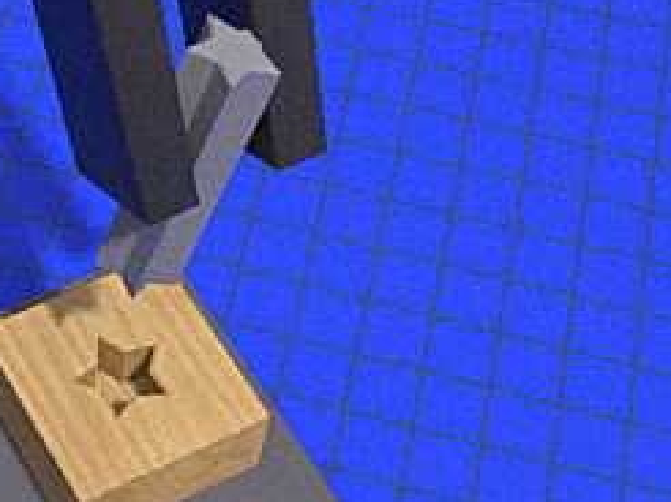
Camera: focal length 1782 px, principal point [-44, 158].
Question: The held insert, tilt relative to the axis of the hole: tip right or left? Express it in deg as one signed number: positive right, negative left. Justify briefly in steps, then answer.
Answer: Tip at [134, 266]
30 mm back along its center line: [208, 107]
If it were straight, that would be at [153, 112]
The difference has a component of 54.4 px right
At about 9.27 px/mm, that's 54.4 / 9.27 = 5.9 mm
Its back end leans asin(5.9 / 30) = 11° that way, so its tip points left
Answer: -11
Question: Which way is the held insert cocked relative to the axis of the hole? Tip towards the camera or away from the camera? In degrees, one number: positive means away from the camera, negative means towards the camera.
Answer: -4
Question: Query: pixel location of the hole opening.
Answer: [122, 372]
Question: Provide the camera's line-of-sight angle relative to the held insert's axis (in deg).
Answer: 40°
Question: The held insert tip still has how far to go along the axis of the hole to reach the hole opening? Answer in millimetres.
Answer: 25.1 mm
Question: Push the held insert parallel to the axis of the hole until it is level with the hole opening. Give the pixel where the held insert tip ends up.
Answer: [122, 371]
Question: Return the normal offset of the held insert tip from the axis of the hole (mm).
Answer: 0.1 mm
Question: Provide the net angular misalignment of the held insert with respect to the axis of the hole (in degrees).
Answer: 12°
